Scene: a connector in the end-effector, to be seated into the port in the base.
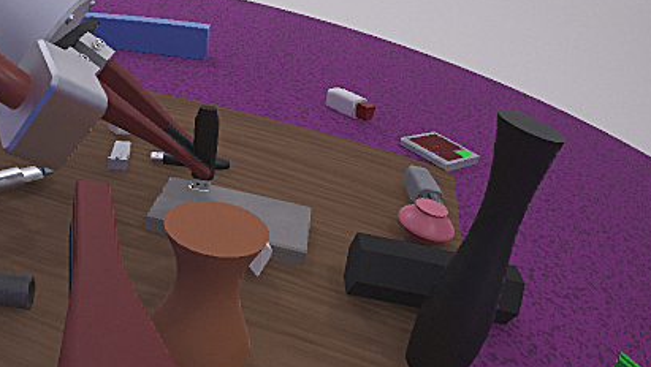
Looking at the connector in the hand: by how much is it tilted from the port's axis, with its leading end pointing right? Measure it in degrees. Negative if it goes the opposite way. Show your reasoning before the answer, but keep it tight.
Leading end at (201, 188)
30 mm back along its center line: (206, 135)
If it were straight, that would be at (208, 130)
The difference has a component of 1.9 px left
At about 2.21 px/mm, that's 1.9 / 2.21 = 0.9 mm
Its top leans asin(0.9 / 30) = 2° that way, so its leading end points right
So: 2

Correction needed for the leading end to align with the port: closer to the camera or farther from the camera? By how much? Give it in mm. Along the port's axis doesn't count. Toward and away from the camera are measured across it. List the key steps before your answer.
Leading end at (201, 188), port at (199, 188)
Gap along the axis ≈ 2.8 mm
Pushed straight in, it lands at (200, 193)
Its miss has a component of 5.2 px closer to the camera
Scale that way ≈ 0.93 px/mm
Offset = 5.2 / 0.93 = 5.6 mm
So: farther, 5.6 mm

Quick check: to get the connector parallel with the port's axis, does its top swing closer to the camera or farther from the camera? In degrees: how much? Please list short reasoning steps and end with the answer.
If it were straight, the connector would be seen about 63° from end-on
It's seen about 53° from end-on
Its top leans 63 - 53 = 10° closer to the camera, so its leading end points farther from the camera
So: farther, 10 degrees
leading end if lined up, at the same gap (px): (199, 183)
